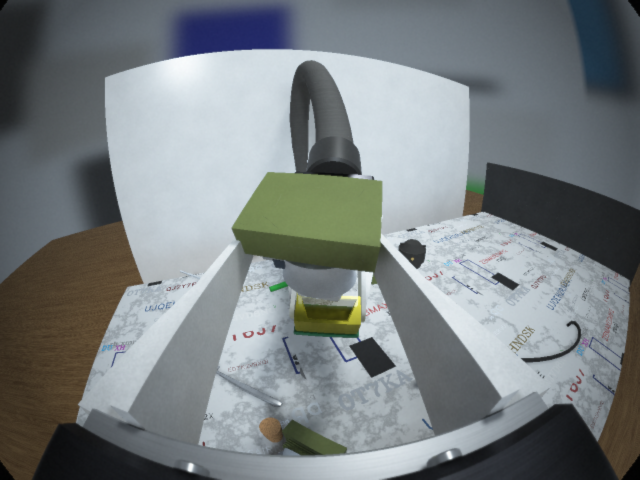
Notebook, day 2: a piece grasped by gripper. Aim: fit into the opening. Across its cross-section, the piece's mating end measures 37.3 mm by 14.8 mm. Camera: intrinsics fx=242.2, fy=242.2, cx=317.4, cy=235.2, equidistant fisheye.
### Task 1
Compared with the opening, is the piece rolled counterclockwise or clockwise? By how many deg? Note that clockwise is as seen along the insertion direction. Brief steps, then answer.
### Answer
Across its leading end, its midline runs from (294, 285) to (347, 293)
Matched to the opening, that would run from (294, 288) to (347, 289)
So it's rolled about 8° clockwise
Final answer: clockwise, 8 deg

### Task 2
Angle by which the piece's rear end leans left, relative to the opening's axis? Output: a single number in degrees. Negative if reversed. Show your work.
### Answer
Leading end at (320, 289)
50 mm back along its center line: (315, 236)
If it were straight, that would be at (322, 236)
The difference has a component of 6.5 px left
At about 2.06 px/mm, that's 6.5 / 2.06 = 3.2 mm
Its rear end leans asin(3.2 / 50) = 4° that way, so its leading end points right
Final answer: 4

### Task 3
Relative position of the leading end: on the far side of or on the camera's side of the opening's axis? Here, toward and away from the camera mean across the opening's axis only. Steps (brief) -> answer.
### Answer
Leading end at (320, 289), opening at (328, 308)
Gap along the axis ≈ 19.7 mm
Pushed straight in, it lands at (320, 303)
Its miss has a component of 5.2 px away from the camera
Scale that way ≈ 1.25 px/mm
Offset = 5.2 / 1.25 = 4.2 mm
Final answer: far side
